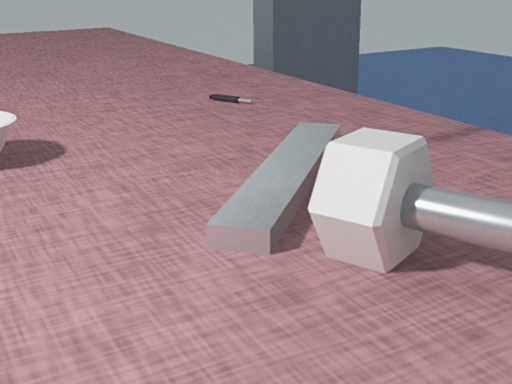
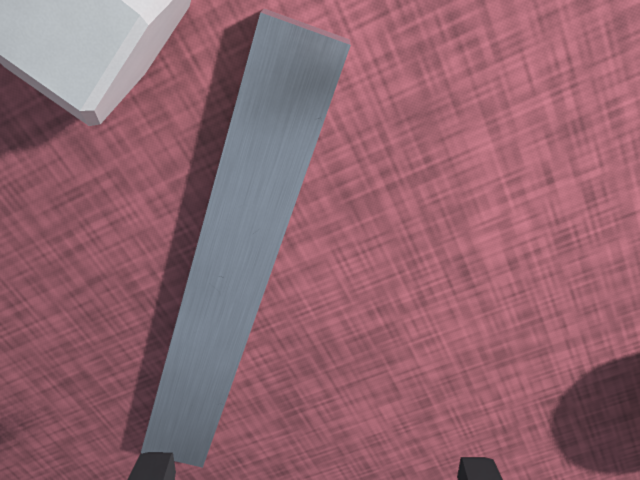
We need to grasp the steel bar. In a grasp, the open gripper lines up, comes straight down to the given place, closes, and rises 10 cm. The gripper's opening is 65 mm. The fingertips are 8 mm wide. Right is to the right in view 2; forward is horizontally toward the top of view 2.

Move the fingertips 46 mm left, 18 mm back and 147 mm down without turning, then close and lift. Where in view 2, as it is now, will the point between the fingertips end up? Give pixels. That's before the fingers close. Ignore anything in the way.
(223, 237)

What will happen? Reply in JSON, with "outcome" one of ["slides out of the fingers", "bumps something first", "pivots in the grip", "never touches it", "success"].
{"outcome": "pivots in the grip"}
